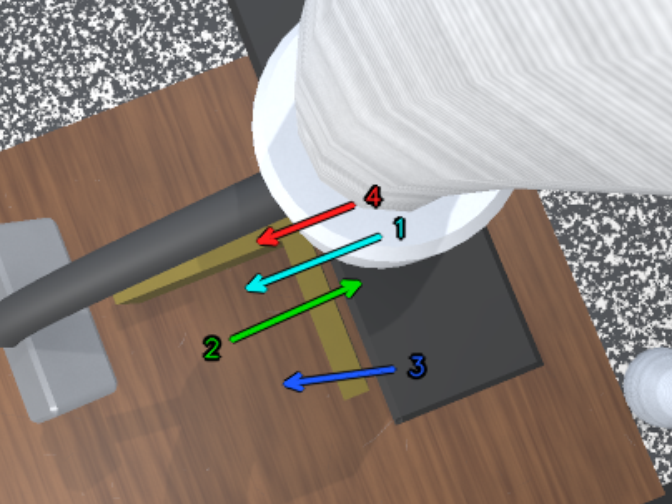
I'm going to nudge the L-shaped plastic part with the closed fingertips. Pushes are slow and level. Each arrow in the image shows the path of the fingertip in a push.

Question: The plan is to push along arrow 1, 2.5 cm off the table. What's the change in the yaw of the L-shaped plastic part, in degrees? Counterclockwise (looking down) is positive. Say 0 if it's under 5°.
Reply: 0
